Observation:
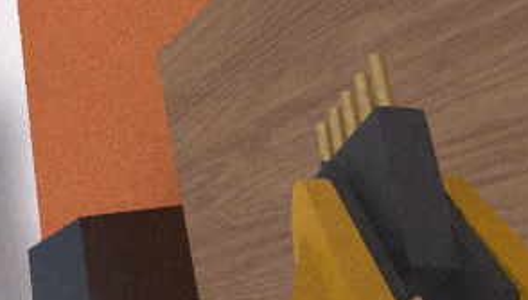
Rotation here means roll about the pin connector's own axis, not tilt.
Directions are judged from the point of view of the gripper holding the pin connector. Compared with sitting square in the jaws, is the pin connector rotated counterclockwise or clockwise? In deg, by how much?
Clockwise, 9°
